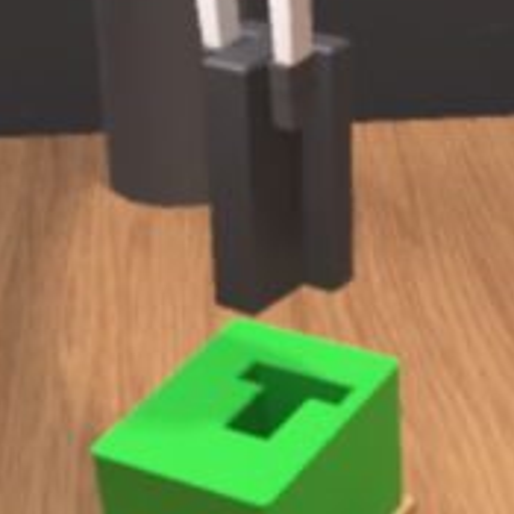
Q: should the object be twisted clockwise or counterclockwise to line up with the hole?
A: counterclockwise

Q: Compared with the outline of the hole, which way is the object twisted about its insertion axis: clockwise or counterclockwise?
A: It's twisted clockwise.

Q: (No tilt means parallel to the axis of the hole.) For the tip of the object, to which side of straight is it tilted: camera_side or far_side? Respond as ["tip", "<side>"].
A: ["tip", "camera_side"]

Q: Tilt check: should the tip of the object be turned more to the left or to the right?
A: right
